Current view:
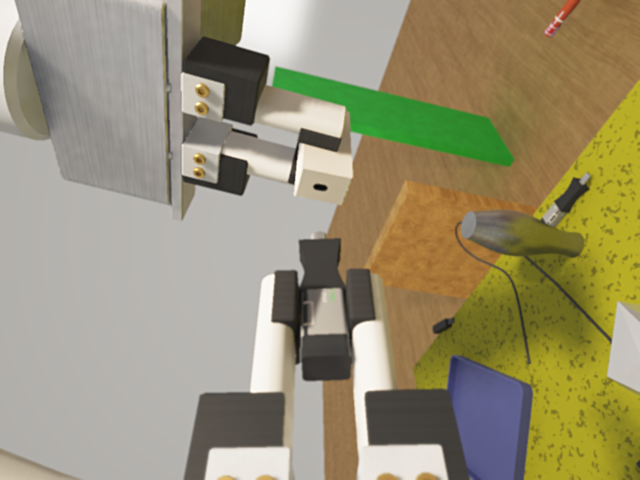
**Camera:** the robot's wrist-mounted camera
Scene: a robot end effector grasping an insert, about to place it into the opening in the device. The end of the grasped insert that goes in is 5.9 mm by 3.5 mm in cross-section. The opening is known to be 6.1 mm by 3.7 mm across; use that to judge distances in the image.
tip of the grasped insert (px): (319, 235)
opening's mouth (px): (320, 187)
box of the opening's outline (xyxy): [313, 183, 327, 191]
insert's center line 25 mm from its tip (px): (321, 274)
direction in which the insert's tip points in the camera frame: [-0.03, -0.55, 0.83]
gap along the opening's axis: 23.5 mm
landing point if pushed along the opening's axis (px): (320, 195)
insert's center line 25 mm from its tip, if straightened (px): (317, 287)
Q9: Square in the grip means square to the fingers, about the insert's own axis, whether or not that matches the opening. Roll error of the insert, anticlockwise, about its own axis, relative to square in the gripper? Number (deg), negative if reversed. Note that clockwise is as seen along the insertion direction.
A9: 0
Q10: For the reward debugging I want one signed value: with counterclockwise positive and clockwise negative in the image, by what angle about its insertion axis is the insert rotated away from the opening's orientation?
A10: 15°
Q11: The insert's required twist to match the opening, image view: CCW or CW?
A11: CW
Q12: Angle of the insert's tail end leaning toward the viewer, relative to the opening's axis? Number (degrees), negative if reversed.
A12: +14
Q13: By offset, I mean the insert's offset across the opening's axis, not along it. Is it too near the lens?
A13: No
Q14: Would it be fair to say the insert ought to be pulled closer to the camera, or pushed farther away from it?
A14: pulled
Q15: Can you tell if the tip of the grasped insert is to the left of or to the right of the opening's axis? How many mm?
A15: right, 0.1 mm
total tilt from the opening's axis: 14 degrees
